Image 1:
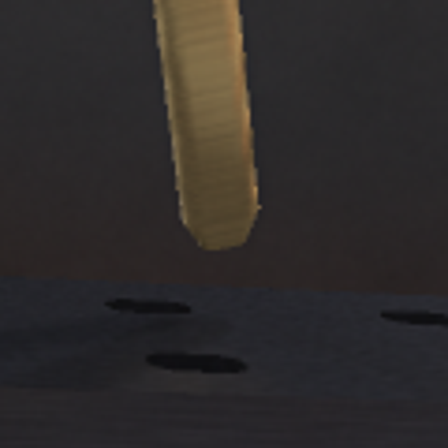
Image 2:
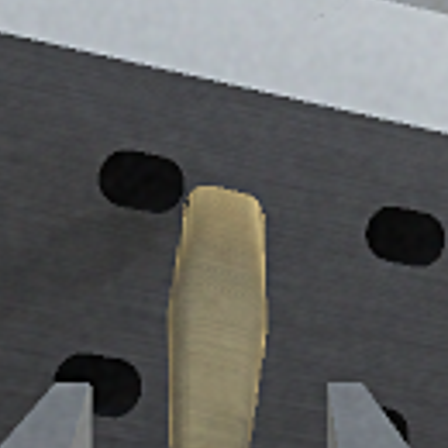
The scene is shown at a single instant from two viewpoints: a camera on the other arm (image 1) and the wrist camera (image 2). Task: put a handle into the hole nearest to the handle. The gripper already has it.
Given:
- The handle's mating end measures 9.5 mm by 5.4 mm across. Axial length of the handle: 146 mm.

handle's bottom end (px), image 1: (223, 242)
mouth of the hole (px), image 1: (148, 306)
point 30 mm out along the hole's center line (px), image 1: (173, 62)
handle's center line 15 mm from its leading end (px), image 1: (210, 127)
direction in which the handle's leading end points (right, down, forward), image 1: [0.17, 0.86, 0.49]
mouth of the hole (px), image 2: (141, 181)
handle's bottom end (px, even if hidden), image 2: (224, 204)
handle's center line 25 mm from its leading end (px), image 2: (221, 251)
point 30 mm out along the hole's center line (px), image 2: (209, 199)
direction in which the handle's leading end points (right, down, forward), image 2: [0.00, 0.00, 1.00]
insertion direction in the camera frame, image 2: [-0.30, 0.12, 0.95]
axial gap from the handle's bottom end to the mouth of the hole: 9 mm
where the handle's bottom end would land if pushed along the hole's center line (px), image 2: (204, 199)
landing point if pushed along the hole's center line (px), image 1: (215, 310)
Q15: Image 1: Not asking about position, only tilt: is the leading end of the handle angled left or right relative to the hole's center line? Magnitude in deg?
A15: 12 degrees right
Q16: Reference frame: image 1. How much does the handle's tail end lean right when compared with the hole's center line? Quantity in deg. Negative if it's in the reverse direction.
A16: -12
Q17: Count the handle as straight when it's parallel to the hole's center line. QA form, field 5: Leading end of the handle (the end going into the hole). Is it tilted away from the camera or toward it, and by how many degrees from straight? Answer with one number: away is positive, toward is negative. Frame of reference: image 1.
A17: 15°
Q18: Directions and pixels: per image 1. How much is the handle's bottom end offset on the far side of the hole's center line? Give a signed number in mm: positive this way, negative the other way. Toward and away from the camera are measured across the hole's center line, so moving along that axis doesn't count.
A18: 2
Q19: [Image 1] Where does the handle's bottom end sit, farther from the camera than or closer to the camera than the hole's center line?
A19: farther
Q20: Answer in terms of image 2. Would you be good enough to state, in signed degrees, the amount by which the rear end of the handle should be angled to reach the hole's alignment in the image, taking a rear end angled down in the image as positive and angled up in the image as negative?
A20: -11°
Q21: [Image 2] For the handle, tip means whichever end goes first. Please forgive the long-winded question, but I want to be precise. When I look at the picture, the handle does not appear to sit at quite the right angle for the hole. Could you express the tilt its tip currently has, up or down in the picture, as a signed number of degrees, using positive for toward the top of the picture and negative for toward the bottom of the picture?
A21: +11°
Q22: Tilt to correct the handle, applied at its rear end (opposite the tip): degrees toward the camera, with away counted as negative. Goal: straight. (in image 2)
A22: -15°
